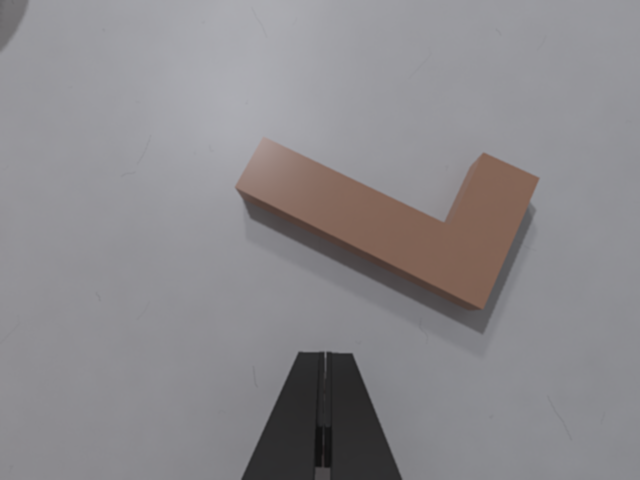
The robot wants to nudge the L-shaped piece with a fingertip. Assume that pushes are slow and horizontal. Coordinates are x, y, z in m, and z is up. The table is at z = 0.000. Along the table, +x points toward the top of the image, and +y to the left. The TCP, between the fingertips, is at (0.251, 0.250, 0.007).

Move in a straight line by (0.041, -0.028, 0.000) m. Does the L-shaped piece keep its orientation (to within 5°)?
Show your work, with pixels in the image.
The push goes from (325, 370) to (412, 238).
In the image, it goes mostly up.
The center of mass is at (395, 219).
The push's line passes right of the center of mass.
Pushing up, right of the center of mass, turns it counterclockwise.
Answer: No.

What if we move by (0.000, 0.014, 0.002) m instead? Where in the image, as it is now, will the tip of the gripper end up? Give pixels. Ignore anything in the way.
(279, 371)

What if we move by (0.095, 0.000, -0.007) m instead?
(324, 96)

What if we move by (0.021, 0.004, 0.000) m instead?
(313, 300)

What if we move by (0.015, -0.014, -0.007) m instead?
(367, 319)

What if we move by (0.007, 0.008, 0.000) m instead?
(300, 347)
